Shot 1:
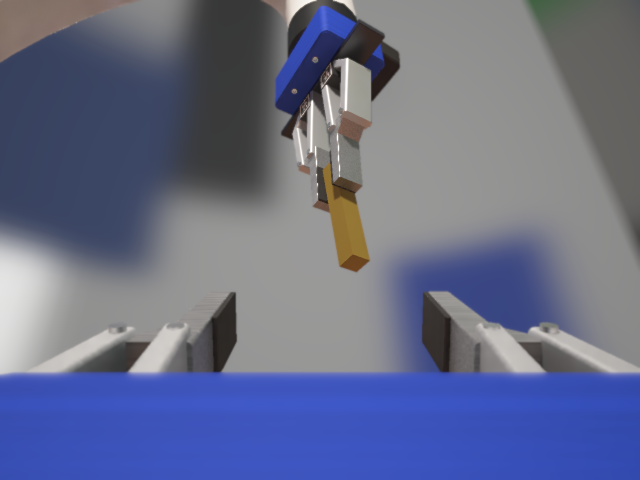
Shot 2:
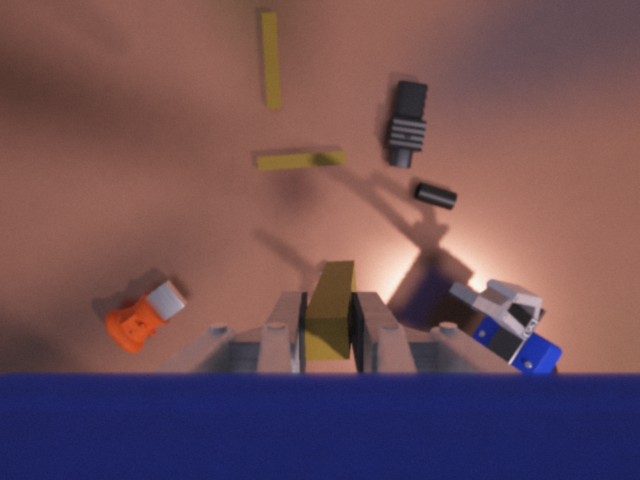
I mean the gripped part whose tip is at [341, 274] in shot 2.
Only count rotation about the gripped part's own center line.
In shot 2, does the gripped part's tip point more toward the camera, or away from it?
Away

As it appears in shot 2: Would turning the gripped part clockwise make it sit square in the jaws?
Yes
